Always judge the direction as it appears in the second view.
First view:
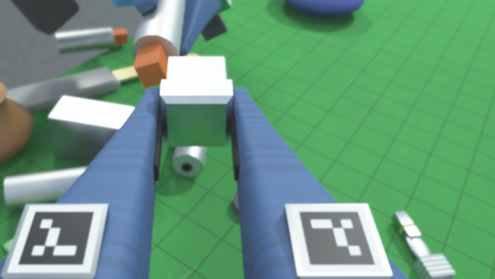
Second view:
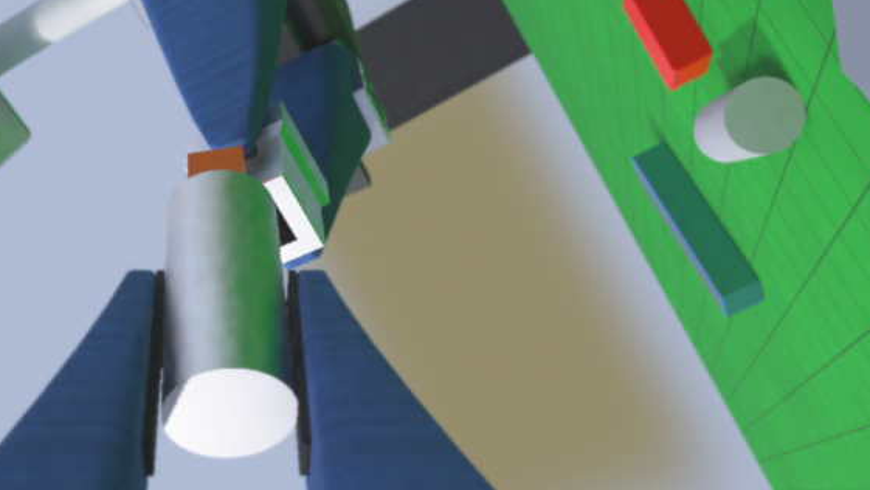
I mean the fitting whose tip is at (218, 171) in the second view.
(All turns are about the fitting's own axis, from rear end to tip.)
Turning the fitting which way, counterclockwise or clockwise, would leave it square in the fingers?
Clockwise
